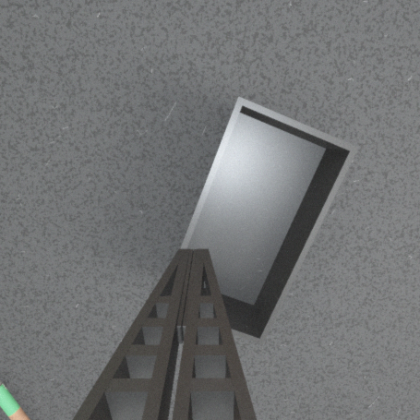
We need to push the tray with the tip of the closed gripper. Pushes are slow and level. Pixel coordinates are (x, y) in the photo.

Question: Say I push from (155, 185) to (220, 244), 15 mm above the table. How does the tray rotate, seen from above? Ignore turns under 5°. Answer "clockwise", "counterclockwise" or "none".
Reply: counterclockwise
